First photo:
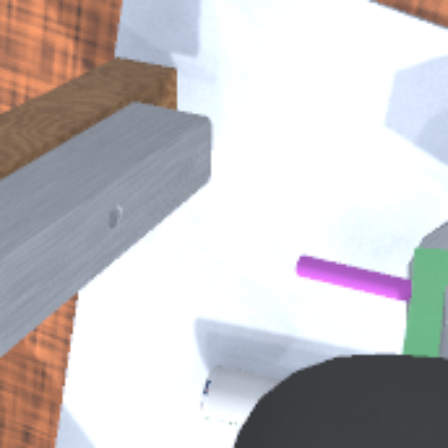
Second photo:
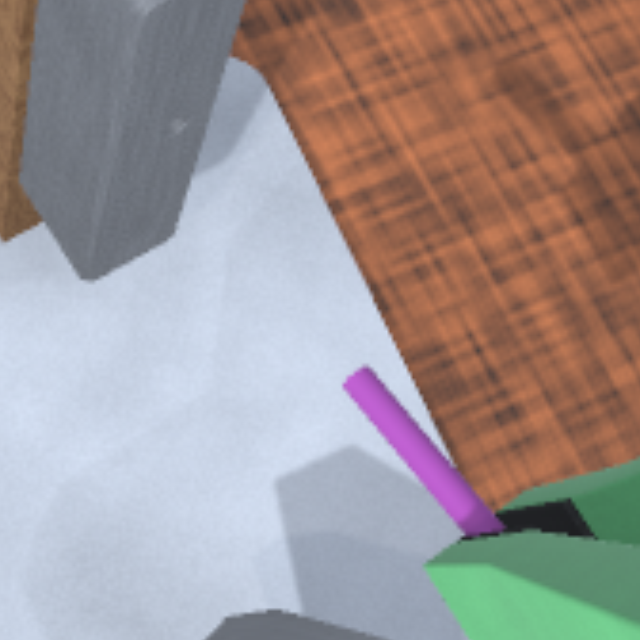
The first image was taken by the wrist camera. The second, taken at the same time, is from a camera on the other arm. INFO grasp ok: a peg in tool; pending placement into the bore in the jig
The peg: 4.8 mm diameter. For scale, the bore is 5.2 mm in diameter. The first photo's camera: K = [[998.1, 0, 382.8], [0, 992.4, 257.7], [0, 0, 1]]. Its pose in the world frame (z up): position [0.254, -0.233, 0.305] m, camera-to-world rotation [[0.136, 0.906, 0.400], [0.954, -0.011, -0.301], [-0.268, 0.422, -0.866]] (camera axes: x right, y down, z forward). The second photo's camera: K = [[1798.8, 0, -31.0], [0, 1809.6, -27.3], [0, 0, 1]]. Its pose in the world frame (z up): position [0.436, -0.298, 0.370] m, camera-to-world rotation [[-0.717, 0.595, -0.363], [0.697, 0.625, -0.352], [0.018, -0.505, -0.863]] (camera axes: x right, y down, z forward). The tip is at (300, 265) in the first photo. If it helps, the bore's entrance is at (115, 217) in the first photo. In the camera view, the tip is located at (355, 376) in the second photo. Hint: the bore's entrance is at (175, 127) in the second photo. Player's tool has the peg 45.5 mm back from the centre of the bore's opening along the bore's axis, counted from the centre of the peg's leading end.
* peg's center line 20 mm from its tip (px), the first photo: (387, 285)
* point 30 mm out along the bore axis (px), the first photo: (238, 244)
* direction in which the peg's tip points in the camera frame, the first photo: [-0.92, -0.21, 0.32]
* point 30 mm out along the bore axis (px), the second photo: (288, 291)
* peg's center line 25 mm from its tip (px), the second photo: (478, 523)
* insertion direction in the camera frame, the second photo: [-0.50, -0.75, 0.43]
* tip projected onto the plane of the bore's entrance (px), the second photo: (177, 119)
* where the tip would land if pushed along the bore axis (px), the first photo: (108, 221)
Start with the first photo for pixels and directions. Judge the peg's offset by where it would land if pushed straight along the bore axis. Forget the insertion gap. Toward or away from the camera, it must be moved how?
Away from the camera
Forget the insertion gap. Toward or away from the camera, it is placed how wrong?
Too much toward the camera
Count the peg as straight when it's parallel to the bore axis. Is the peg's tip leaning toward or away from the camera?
It's leaning away from the camera.
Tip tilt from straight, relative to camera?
7.4° away from the camera.
